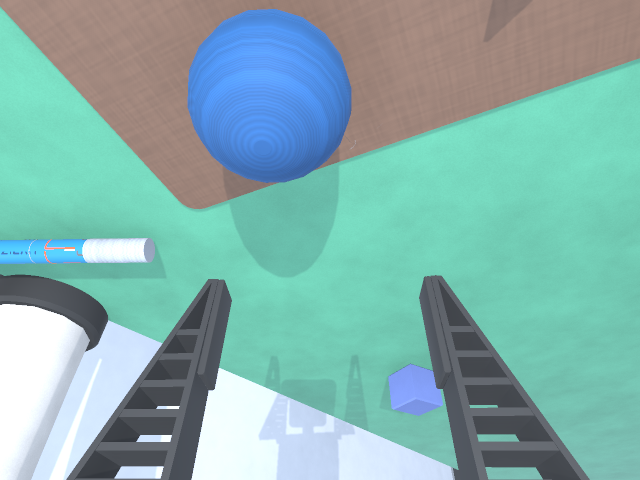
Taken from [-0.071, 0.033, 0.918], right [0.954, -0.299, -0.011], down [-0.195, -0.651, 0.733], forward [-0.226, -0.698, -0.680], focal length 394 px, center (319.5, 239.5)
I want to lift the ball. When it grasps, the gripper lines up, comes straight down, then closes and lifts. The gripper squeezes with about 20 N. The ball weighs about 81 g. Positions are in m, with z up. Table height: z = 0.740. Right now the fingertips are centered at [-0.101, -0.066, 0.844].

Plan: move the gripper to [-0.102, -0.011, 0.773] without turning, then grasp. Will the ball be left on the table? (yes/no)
yes
